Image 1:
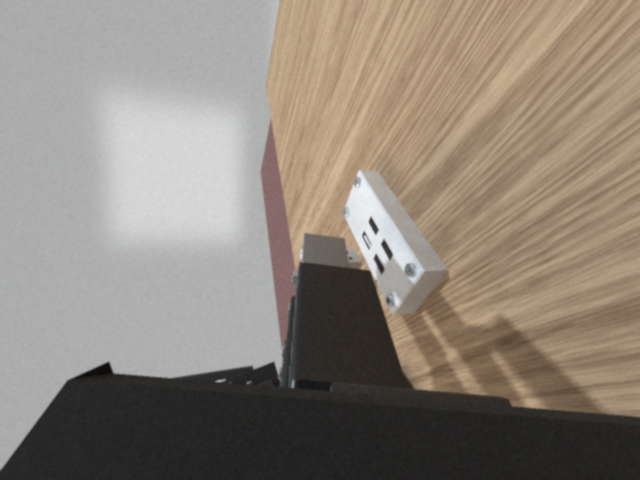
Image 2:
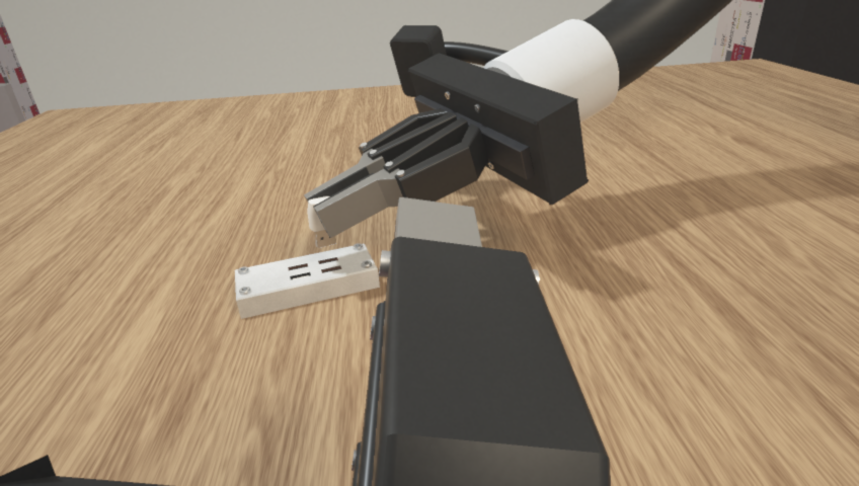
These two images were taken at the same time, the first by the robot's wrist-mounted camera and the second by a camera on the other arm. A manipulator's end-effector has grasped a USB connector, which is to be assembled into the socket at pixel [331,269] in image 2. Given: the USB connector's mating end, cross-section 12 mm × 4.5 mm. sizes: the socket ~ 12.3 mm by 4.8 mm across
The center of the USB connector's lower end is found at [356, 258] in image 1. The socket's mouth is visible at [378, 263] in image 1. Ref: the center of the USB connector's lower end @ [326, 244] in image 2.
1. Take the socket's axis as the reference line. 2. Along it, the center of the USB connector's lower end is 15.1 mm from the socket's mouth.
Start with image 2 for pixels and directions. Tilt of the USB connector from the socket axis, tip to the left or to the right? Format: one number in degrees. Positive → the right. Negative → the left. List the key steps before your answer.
Tip at [326, 244]
20 mm back along its center line: [322, 214]
If it were straight, that would be at [321, 214]
The difference has a component of 1.5 px to the right
At about 1.73 px/mm, that's 1.5 / 1.73 = 0.9 mm
Its back end leans asin(0.9 / 20) = 3° that way, so its tip points to the left
Answer: -3
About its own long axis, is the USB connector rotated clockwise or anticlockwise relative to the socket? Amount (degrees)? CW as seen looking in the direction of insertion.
10° anticlockwise
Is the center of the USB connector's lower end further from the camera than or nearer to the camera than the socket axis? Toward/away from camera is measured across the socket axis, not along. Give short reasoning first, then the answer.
Image 2: tip at [326, 244], socket at [331, 269]
Image 1: tip at [356, 258], socket at [378, 263]
Let g be the gap along the axis, d the offset away from image 2's camera, and s the offset to the right in image 2
s ≈ -0.8 mm
In image 2 it looks 15.3 mm out along the axis: 0.86 g + 0.51 d = 15.3
In image 1 it looks 11.2 mm out along the axis: 0.85 g - 0.43 d - 0.3 s = 11.2
Solving: g = 15.1 mm, d = 4.5 mm
Answer: Further
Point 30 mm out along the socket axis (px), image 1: [328, 265]
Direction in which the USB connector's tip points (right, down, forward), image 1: [0.92, -0.02, 0.39]
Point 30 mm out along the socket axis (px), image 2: [324, 225]
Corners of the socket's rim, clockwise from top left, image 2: [320, 269], [340, 265], [342, 269], [322, 273]
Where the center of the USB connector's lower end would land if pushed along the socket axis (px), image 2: [329, 265]
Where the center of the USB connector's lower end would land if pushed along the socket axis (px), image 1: [381, 257]
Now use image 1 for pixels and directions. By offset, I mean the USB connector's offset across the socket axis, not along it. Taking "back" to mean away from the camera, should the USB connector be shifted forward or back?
back
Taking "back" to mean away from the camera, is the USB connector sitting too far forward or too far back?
too far forward
